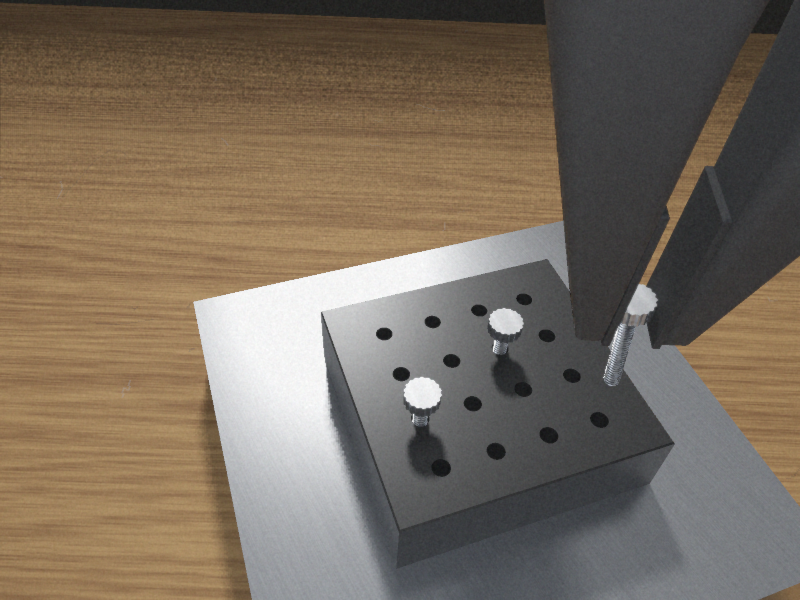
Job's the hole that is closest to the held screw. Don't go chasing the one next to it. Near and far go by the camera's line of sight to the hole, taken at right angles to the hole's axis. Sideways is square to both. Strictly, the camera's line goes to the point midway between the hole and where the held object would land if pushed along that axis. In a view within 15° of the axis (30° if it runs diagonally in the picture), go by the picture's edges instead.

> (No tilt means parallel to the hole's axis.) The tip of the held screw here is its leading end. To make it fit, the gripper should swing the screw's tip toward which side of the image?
Left

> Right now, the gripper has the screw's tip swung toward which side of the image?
Right

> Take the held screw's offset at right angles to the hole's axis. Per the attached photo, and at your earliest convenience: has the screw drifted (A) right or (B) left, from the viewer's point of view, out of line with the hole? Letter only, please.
B

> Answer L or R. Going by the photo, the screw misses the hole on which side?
L

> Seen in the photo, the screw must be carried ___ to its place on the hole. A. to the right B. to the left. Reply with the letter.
A

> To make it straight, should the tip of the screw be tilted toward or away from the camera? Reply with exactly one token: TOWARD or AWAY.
TOWARD

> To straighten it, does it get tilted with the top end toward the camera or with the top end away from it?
Top away

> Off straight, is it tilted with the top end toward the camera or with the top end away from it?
Top toward
